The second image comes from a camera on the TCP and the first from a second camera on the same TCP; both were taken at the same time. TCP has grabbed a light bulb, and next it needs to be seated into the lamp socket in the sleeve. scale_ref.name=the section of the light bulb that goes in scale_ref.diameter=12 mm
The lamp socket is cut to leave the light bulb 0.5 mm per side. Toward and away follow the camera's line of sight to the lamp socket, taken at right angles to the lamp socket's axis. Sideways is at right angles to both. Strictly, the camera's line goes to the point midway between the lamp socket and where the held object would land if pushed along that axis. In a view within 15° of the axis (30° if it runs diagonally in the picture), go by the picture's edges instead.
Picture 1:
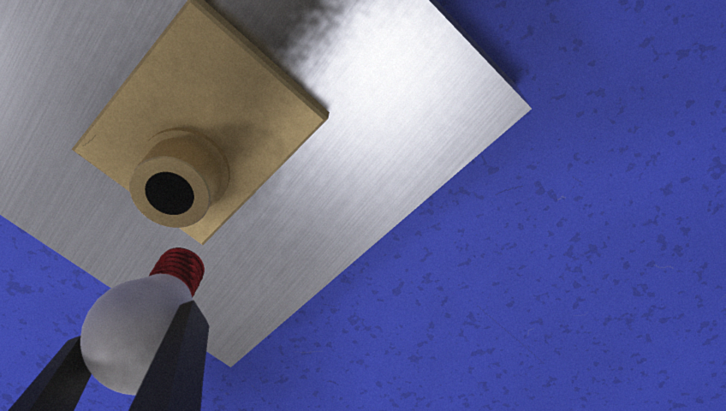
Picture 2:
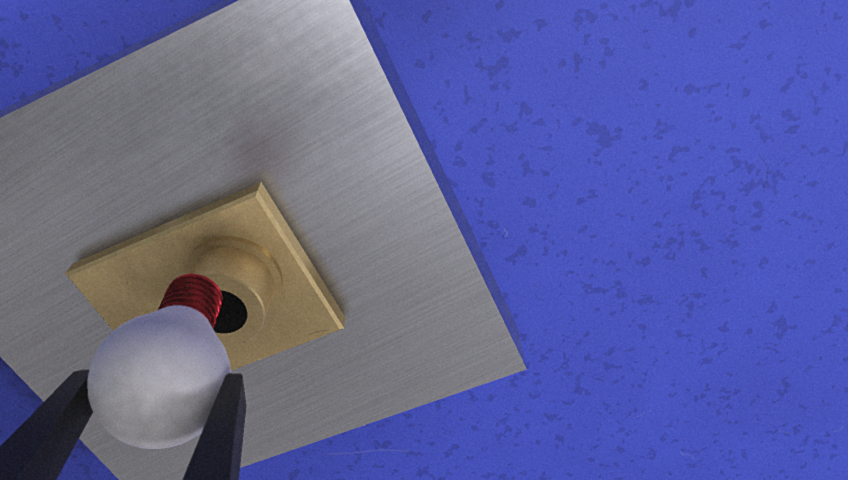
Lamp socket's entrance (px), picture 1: (169, 193)
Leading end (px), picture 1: (182, 265)
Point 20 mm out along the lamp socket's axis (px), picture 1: (143, 233)
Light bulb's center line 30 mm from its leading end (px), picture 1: (137, 346)
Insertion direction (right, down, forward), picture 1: [0.02, -0.49, 0.87]
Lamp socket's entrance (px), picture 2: (220, 312)
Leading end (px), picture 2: (195, 294)
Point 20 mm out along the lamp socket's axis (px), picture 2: (198, 365)
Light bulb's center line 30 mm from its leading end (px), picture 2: (156, 391)
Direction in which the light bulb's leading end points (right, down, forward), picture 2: [-0.05, -0.51, 0.86]
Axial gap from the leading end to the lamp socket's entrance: 13.8 mm
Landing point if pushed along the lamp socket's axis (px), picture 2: (211, 261)
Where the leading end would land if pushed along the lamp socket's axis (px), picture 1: (197, 237)
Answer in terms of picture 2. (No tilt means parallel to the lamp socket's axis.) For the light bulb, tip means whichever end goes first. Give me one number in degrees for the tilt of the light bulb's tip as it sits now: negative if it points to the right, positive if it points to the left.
+2°
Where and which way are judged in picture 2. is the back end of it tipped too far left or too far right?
right
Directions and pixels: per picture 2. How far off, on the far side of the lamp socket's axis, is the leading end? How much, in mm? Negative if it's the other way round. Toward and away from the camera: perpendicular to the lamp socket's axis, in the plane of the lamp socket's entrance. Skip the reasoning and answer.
-13.0
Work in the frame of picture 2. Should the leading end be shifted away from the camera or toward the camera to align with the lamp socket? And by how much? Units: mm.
Away, 13.0 mm
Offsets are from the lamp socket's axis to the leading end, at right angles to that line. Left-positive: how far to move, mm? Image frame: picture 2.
-6.6 mm
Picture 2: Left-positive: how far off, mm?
6.6 mm
